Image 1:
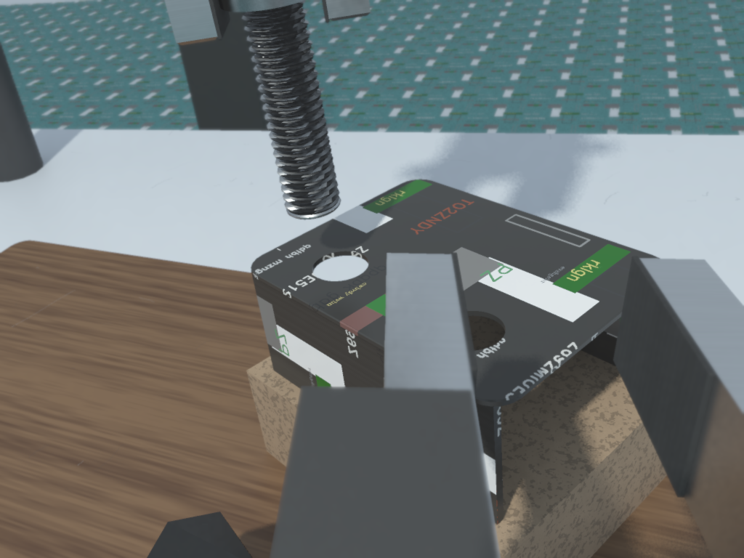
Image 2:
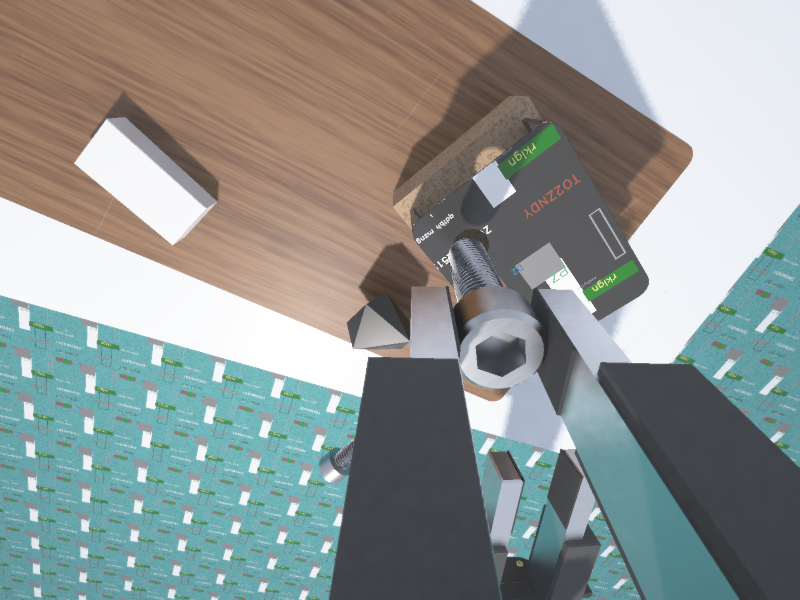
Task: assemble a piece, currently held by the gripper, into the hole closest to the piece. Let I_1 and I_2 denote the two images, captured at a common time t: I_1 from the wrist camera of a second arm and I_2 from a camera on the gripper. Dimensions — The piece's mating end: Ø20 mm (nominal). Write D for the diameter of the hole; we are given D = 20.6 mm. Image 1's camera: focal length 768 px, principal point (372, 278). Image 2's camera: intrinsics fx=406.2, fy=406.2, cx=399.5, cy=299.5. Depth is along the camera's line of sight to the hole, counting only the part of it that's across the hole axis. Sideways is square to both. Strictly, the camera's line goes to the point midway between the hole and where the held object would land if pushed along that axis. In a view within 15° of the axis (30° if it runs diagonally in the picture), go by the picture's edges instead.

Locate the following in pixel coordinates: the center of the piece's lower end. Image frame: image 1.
(313, 207)
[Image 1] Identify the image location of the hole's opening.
(340, 265)
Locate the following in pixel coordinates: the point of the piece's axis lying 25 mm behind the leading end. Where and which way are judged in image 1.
(300, 140)
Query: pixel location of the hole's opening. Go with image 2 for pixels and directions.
(470, 246)
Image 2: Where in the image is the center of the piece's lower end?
(466, 255)
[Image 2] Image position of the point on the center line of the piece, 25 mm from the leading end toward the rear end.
(473, 274)
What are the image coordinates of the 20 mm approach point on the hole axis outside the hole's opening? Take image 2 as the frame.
(477, 259)
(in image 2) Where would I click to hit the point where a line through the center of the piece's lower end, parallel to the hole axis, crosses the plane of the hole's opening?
(460, 240)
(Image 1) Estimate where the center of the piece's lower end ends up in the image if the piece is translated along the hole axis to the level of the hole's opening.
(323, 263)
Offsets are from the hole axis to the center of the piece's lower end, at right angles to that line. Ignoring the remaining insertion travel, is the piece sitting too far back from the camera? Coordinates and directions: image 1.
Yes.
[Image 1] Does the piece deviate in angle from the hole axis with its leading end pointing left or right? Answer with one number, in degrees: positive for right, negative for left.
+2
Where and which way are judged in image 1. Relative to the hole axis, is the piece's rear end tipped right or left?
left
